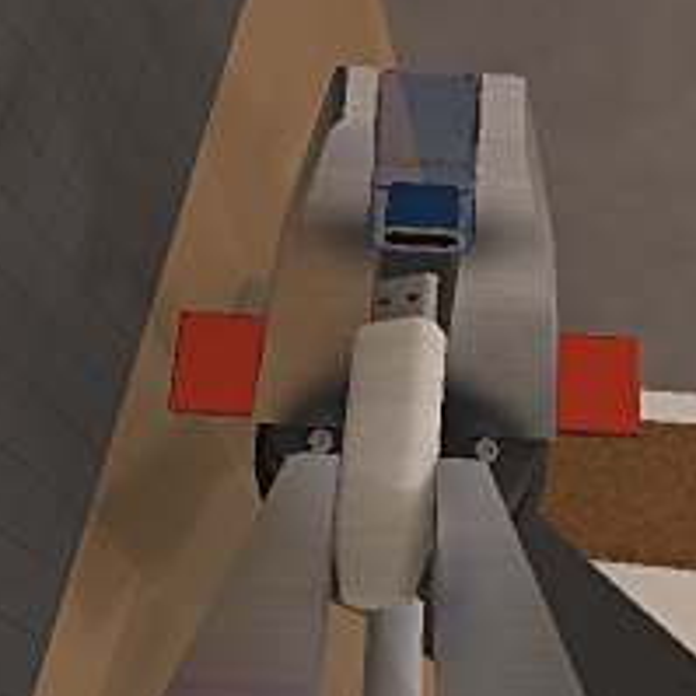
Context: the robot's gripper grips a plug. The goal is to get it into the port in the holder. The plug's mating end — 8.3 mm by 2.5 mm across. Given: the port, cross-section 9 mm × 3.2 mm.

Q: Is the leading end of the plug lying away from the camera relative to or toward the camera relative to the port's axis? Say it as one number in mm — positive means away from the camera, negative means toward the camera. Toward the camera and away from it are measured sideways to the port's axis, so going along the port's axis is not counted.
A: 0.7
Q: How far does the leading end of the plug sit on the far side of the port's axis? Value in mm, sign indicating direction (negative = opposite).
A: 0.7
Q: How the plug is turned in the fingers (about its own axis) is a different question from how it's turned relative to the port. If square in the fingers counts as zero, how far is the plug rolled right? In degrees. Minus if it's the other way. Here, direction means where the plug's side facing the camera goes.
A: -27
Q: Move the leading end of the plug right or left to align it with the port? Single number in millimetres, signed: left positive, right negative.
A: -1.6
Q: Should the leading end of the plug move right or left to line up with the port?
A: Right
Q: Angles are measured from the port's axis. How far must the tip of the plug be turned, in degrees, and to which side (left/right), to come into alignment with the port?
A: 2 degrees, left
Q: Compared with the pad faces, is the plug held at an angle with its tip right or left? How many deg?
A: Right, 3°
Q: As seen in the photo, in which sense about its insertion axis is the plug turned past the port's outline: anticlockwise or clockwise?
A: anticlockwise
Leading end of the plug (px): (405, 280)
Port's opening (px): (420, 239)
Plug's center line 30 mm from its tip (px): (383, 526)
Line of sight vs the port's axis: 60°
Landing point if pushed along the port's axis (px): (407, 241)
